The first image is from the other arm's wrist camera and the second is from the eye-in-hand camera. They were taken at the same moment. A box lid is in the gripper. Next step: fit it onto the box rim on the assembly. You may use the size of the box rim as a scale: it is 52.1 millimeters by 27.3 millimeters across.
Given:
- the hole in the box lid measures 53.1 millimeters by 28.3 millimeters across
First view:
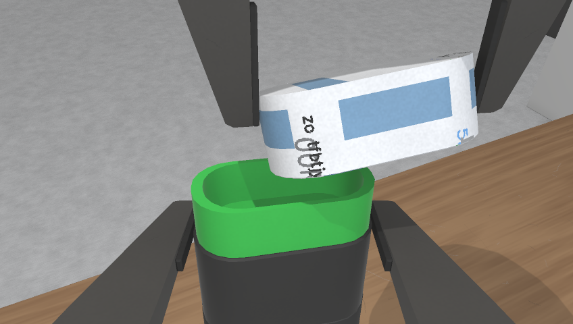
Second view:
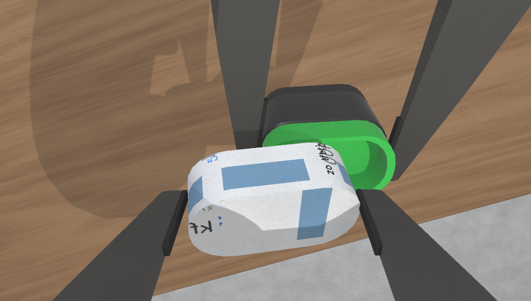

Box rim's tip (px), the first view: [284, 179]
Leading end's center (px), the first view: [370, 148]
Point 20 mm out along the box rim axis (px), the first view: [284, 114]
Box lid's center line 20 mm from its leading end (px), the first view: [360, 76]
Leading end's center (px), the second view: [266, 178]
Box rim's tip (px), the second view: [327, 169]
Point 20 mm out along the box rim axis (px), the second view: [335, 199]
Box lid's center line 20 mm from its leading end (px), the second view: [275, 222]
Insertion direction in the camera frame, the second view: [0.01, -0.49, 0.87]
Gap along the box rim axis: 9 mm
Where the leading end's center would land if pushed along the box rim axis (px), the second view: [266, 165]
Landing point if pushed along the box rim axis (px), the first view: [367, 176]

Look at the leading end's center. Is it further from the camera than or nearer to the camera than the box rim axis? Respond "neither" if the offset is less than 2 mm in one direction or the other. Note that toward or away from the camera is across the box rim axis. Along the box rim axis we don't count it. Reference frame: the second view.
Nearer

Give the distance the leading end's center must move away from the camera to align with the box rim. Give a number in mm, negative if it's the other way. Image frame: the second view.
5

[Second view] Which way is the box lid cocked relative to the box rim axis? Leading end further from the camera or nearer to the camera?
Nearer

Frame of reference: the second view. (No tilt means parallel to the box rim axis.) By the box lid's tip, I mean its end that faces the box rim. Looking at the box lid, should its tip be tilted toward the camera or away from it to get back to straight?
away

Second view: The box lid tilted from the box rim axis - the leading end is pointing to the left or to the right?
Left

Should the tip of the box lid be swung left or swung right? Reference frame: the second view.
It should be swung right.

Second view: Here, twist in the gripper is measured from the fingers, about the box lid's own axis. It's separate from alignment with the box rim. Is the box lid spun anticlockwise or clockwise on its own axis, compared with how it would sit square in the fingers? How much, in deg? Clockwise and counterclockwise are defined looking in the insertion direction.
Clockwise, 1°

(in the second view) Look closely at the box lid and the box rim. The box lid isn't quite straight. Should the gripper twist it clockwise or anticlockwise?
anticlockwise

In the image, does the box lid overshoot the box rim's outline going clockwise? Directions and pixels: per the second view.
Yes.

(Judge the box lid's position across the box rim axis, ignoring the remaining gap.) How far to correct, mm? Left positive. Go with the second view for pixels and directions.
-24 mm

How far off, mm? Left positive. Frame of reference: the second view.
24 mm
